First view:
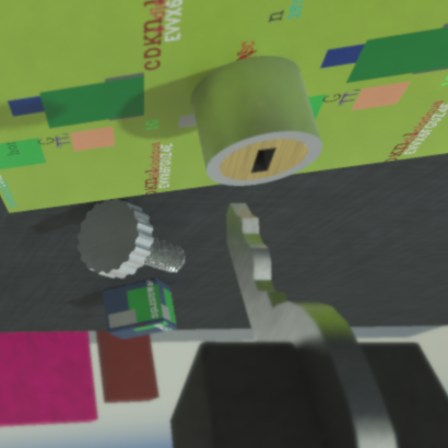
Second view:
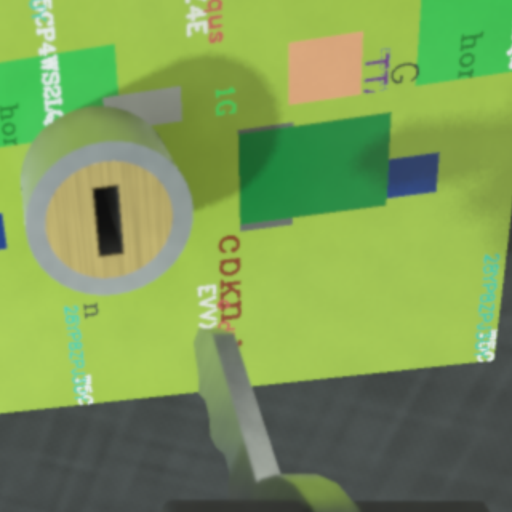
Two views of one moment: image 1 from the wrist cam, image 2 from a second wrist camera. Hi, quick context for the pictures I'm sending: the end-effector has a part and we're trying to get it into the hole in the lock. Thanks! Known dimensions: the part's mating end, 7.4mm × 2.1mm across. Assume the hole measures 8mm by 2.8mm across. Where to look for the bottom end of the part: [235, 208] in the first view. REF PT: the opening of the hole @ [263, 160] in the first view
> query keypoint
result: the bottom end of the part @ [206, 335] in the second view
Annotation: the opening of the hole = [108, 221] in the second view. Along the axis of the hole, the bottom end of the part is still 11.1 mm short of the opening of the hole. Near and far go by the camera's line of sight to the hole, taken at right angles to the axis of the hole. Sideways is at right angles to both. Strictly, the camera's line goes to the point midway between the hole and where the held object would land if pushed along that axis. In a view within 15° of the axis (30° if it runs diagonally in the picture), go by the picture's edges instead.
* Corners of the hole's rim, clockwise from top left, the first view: [258, 149], [276, 147], [267, 170], [250, 173]
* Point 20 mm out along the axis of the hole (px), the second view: [136, 306]
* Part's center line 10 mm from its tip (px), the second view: [230, 417]
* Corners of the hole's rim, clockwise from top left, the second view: [92, 187], [118, 184], [124, 253], [98, 257]
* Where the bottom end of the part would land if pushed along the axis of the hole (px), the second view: [184, 286]
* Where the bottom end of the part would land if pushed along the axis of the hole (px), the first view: [220, 139]

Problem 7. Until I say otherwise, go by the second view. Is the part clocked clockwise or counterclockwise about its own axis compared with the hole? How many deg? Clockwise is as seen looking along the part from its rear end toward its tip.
11° clockwise

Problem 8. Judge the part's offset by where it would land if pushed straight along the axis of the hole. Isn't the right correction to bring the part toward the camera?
Yes

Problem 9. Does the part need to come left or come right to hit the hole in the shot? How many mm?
Left, 4.9 mm

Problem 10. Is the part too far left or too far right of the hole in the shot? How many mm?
Right, 4.9 mm

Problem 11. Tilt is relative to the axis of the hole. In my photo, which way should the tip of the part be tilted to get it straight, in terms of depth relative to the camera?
Away from the camera
